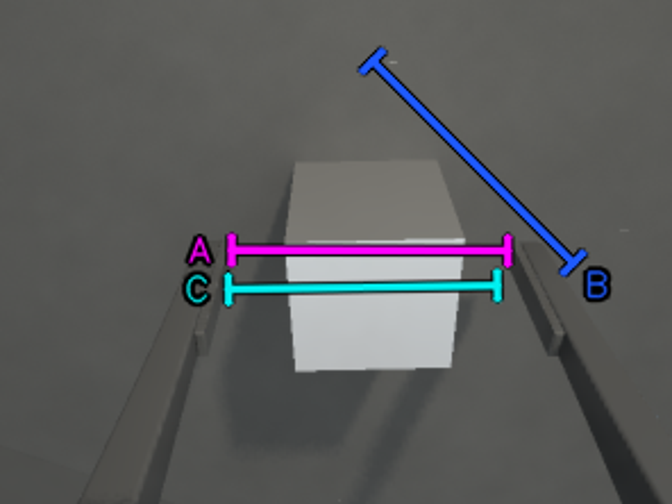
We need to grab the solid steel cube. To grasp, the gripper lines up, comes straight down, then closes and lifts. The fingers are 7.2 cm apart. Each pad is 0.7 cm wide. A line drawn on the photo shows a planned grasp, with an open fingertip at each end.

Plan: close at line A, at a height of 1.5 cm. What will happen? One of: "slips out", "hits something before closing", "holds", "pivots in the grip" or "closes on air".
holds
